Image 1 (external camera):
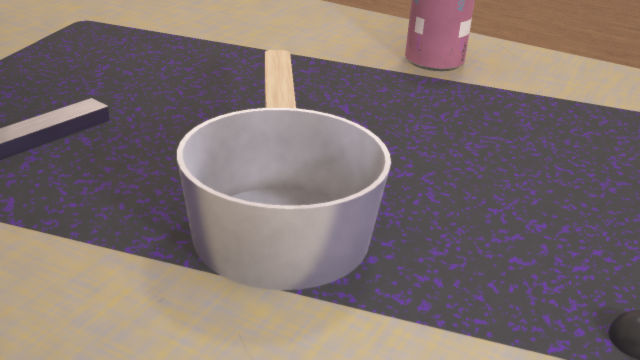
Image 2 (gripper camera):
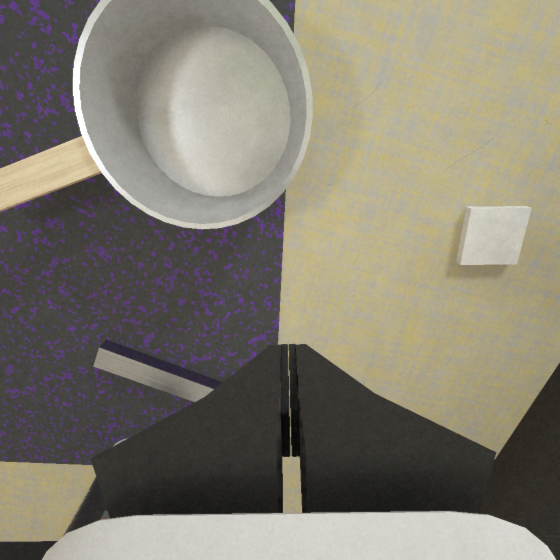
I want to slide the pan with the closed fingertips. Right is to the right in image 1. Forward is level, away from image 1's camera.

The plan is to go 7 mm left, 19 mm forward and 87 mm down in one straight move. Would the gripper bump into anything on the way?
No.
